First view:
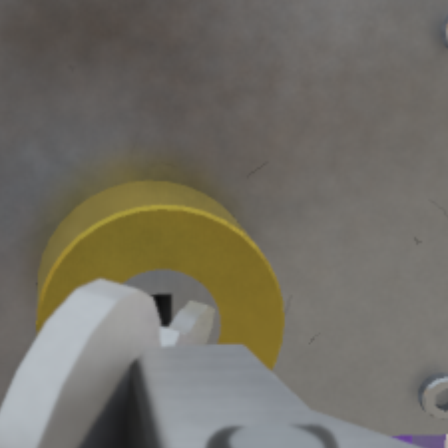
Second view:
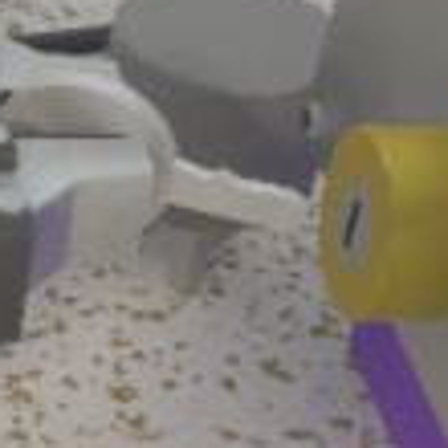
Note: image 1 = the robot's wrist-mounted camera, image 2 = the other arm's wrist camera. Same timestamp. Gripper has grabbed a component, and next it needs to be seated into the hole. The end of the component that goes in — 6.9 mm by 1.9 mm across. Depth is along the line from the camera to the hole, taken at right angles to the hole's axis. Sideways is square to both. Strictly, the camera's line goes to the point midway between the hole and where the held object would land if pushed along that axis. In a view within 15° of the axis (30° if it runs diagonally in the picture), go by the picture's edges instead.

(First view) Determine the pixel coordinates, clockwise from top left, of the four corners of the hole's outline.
[149, 294], [172, 293], [171, 358], [149, 359]
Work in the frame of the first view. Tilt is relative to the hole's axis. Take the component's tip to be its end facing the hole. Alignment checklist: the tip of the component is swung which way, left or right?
right
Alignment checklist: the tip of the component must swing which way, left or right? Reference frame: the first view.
left
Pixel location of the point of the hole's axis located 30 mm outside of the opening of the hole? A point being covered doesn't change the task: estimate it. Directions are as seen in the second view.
[142, 224]
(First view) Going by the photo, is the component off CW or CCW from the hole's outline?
It's off 9° CW.
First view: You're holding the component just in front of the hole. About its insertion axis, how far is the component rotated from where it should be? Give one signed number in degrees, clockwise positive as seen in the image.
+9°
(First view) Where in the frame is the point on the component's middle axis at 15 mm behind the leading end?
[154, 376]
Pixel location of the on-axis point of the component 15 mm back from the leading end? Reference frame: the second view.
[201, 186]
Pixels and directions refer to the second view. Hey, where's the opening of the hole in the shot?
[352, 224]
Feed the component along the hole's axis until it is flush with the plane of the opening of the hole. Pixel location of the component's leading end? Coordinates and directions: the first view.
[191, 289]
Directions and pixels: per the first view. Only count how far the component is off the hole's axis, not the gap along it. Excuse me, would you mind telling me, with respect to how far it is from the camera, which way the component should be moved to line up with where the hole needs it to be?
Farther from the camera
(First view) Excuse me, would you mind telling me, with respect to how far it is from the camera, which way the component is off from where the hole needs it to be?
Too near the camera
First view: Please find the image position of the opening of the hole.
[160, 326]
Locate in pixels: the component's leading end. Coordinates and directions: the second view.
[308, 213]
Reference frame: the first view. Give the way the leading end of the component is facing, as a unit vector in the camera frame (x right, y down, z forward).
[0.44, -0.21, 0.88]
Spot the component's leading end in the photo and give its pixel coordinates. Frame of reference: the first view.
[204, 316]
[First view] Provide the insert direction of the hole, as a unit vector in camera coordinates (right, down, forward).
[0.01, -0.21, 0.98]
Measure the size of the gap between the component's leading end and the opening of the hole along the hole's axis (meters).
0.0082
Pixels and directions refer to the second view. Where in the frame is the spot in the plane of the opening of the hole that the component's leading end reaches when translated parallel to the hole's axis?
[366, 213]
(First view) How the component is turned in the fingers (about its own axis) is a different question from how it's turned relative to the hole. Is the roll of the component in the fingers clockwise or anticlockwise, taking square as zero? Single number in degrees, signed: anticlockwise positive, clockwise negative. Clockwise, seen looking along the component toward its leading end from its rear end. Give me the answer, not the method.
-8
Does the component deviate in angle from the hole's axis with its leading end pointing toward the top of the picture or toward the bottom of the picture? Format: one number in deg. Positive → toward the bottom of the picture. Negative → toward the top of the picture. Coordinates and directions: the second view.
14
